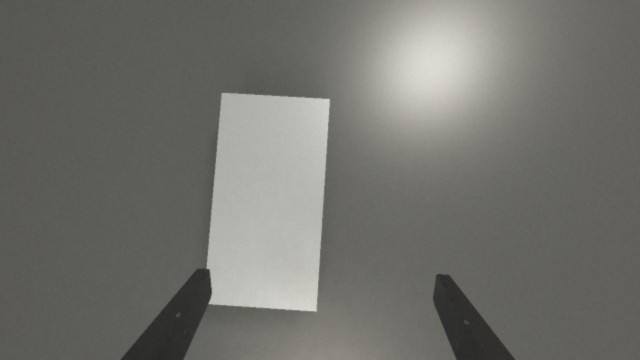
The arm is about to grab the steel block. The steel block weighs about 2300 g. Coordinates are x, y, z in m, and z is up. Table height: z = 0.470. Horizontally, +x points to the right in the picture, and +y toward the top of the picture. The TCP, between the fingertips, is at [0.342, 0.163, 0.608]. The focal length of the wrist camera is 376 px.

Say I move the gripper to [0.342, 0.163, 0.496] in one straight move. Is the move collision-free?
No

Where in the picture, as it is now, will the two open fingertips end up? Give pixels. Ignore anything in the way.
[268, 244] and [378, 247]

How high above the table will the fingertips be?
0.026 m

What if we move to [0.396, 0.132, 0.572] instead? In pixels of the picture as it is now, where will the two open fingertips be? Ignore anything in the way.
[380, 346] and [552, 351]

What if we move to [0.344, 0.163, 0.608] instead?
[217, 281] and [440, 286]

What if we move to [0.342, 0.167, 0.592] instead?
[225, 258] and [419, 262]

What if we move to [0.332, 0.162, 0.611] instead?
[171, 285] and [400, 291]

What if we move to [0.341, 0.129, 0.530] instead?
[254, 320] and [386, 323]
